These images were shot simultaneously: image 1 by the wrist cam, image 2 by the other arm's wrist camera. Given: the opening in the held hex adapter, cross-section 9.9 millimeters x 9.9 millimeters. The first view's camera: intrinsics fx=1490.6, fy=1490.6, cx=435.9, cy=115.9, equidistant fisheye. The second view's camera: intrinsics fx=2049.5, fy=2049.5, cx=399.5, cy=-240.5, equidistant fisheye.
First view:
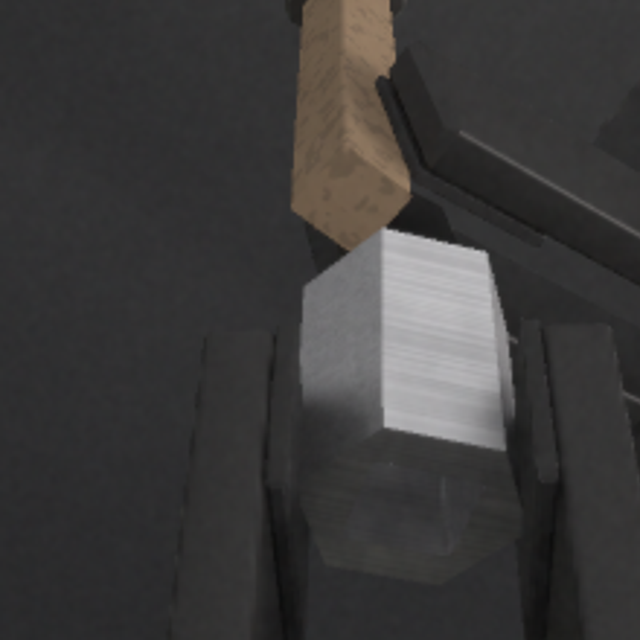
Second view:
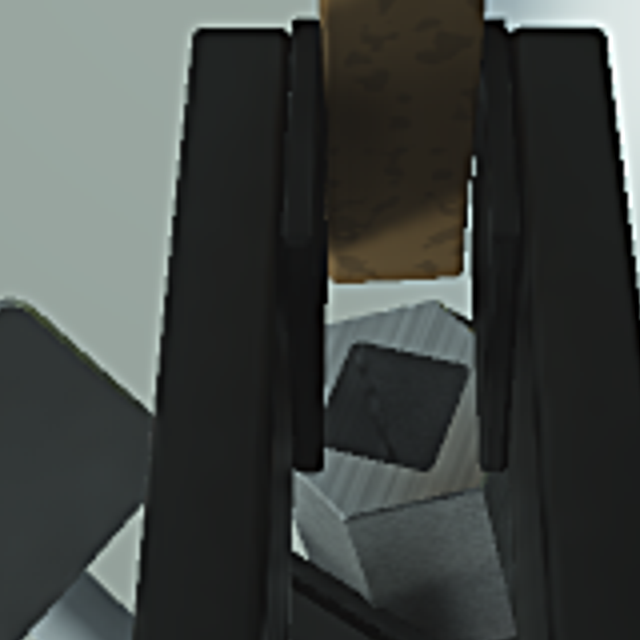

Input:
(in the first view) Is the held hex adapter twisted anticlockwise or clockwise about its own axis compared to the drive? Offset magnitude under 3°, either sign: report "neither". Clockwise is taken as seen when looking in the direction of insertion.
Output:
anticlockwise
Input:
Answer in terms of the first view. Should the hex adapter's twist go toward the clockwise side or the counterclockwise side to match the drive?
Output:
clockwise
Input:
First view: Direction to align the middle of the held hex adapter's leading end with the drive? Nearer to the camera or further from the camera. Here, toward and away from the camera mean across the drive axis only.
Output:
nearer
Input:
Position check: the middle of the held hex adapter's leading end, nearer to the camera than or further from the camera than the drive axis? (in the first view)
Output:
further
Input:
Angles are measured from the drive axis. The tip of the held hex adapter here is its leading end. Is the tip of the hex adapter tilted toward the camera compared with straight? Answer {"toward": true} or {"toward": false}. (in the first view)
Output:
{"toward": true}
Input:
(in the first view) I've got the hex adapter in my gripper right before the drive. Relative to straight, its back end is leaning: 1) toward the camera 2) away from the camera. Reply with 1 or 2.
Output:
2
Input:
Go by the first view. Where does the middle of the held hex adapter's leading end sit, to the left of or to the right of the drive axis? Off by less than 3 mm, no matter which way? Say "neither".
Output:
right
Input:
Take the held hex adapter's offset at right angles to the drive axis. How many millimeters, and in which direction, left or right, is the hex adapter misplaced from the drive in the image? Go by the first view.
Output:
5.0 mm, right
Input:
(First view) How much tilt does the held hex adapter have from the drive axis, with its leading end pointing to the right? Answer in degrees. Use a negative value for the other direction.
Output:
2.1
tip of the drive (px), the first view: (351, 201)
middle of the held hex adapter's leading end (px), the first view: (406, 308)
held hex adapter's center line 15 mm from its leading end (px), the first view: (409, 415)
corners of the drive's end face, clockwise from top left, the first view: (344, 143), (413, 195), (356, 257), (288, 207)
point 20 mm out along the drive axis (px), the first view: (353, 293)
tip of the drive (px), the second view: (392, 224)
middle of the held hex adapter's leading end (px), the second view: (391, 405)
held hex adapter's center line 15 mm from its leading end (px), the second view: (418, 497)
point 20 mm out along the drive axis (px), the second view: (388, 353)
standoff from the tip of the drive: 16.0 mm
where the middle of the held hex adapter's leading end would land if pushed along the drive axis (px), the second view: (394, 304)
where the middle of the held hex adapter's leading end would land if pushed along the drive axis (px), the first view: (399, 234)
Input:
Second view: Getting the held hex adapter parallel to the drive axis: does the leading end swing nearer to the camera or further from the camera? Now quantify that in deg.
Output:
nearer, 4.6°
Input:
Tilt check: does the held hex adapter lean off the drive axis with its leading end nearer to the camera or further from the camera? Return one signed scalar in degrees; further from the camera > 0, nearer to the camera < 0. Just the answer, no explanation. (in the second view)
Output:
4.6
